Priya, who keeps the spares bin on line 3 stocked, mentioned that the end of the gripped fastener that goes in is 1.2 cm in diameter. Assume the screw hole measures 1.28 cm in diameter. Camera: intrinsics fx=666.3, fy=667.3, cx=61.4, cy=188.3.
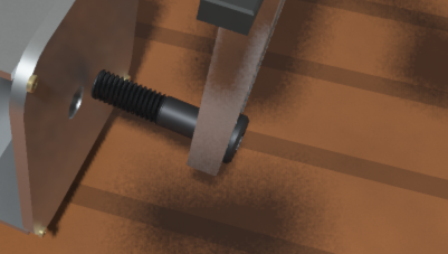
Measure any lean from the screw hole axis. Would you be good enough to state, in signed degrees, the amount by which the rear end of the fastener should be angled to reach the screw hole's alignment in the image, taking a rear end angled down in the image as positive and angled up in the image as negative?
-2°
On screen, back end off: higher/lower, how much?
Lower, 2°
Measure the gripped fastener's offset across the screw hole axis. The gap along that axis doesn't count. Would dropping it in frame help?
Yes
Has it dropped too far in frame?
No
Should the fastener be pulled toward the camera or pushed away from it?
pulled
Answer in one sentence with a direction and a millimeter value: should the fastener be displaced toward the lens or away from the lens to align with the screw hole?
It should be displaced 11.5 mm toward the lens.
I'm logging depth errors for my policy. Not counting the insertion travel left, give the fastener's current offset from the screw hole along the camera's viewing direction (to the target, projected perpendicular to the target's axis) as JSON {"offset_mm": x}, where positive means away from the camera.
{"offset_mm": 11.5}
